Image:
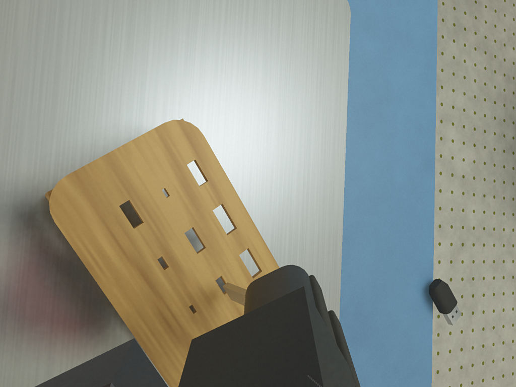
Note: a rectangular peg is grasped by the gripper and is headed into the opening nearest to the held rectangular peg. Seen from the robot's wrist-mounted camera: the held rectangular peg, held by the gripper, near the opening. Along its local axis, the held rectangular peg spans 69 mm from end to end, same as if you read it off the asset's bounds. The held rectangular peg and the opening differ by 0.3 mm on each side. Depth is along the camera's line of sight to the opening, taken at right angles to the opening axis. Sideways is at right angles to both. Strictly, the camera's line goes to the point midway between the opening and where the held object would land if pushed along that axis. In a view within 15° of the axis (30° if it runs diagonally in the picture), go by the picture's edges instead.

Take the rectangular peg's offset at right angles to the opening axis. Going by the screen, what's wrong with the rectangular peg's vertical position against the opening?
It's low

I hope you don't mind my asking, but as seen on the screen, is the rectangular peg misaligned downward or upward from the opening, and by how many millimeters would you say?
Downward, 1 mm

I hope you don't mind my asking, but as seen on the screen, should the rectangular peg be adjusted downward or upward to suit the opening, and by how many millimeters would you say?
Upward, 1 mm
